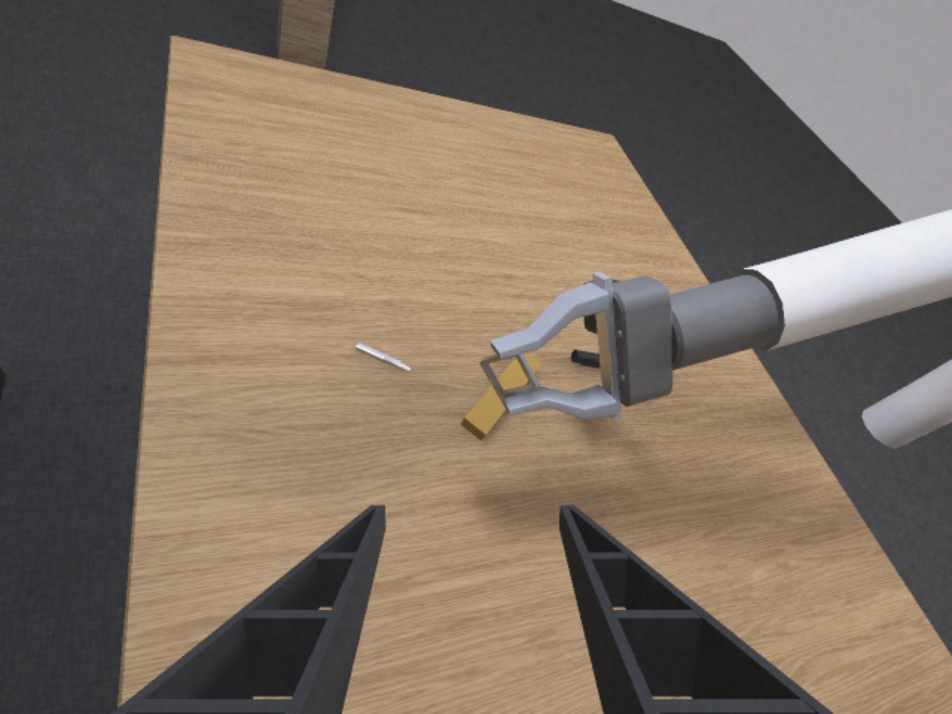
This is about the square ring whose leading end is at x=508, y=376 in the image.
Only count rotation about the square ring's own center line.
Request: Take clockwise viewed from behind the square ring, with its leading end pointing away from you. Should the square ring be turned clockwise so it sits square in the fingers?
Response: No
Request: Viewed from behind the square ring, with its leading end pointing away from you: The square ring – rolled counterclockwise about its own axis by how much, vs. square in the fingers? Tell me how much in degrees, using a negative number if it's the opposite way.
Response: -17
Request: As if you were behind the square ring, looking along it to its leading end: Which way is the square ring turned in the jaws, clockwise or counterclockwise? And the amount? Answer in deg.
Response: Clockwise, 17 degrees
